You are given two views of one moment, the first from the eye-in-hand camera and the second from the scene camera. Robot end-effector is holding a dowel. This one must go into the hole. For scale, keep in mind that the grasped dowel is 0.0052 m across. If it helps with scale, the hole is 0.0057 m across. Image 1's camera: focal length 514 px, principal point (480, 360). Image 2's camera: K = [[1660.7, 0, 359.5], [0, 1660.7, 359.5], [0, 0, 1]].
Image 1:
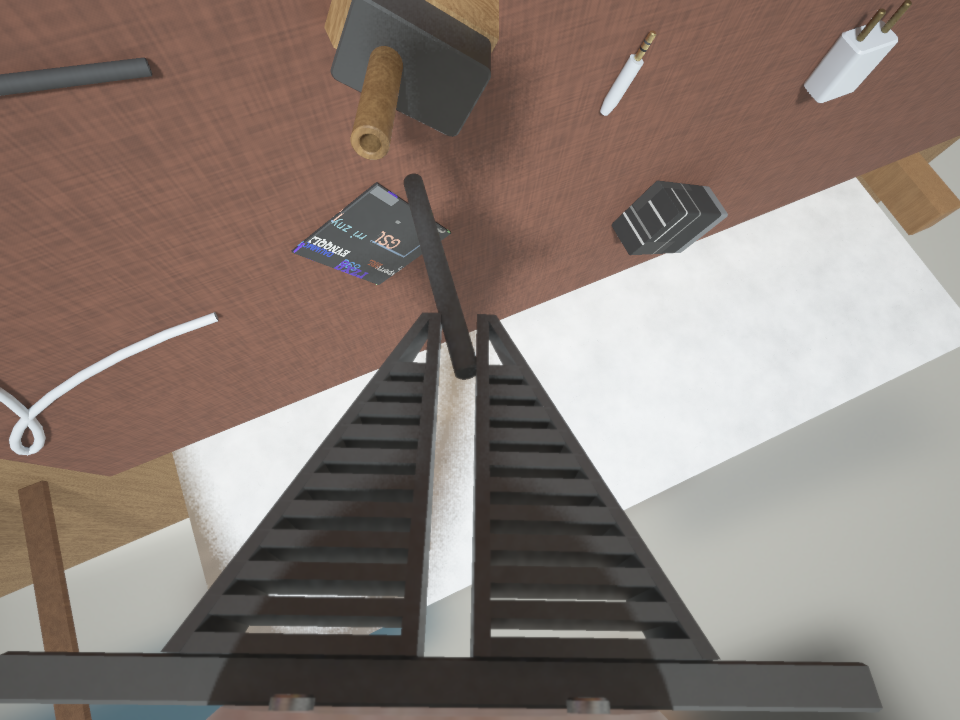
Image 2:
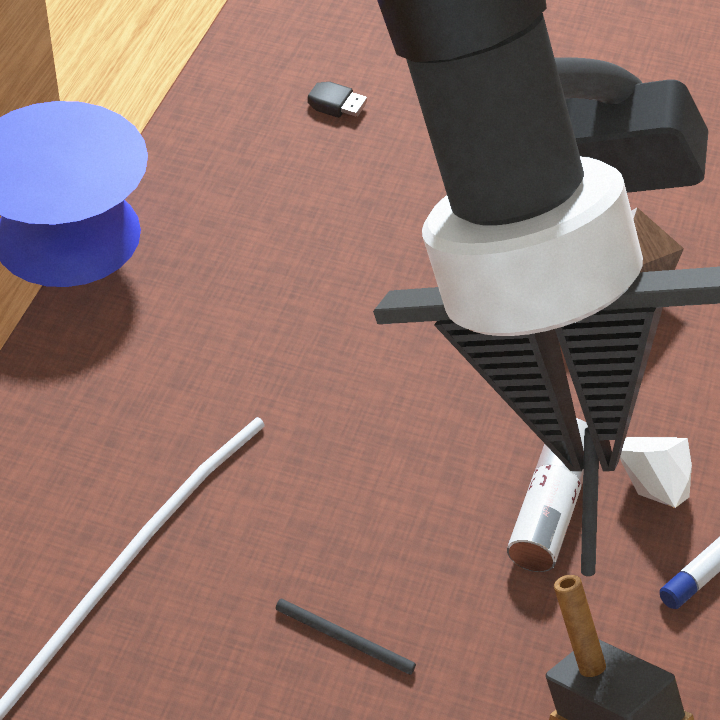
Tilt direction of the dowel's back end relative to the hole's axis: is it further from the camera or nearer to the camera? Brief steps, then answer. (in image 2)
If it were straight, the dowel would be seen about 55° from end-on
It's seen about 50° from end-on
Its back end leans 55 - 50 = 5° nearer to the camera, so its tip points further from the camera
Final answer: nearer
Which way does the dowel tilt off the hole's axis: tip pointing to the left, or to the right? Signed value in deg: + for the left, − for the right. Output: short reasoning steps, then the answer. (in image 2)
Tip at (588, 572)
50 mm back along its center line: (591, 458)
If it were straight, that would be at (554, 456)
The difference has a component of 34.6 px to the right
At about 2.93 px/mm, that's 34.6 / 2.93 = 11.8 mm
Its back end leans asin(11.8 / 50) = 14° that way, so its tip points to the left
Final answer: 14
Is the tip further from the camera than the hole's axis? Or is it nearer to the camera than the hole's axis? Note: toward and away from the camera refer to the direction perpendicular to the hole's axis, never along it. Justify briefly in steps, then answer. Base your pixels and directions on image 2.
Image 2: tip at (588, 572), hole at (567, 582)
Image 1: tip at (412, 181), hole at (369, 144)
Let g be the gap along the axis, d the offset away from image 2's camera, and s the offset to the right in image 2
s ≈ 8.3 mm
In image 2 it looks 1.5 mm out along the axis: 0.82 g + 0.58 d = 1.5
In image 1 it looks 5.7 mm out along the axis: 0.59 g - 0.56 d - 0.57 s = 5.7
Solving: g = 8.6 mm, d = -9.6 mm
Final answer: nearer
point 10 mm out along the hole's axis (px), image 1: (365, 168)
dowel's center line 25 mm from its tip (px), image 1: (431, 246)
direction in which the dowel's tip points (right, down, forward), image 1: [-0.25, -0.81, 0.53]
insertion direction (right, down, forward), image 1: [0.01, -0.84, 0.54]
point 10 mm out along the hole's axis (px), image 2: (560, 560)
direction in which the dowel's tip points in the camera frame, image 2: [0.05, 0.85, 0.53]
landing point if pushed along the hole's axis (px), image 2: (593, 591)
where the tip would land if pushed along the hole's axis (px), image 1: (415, 160)
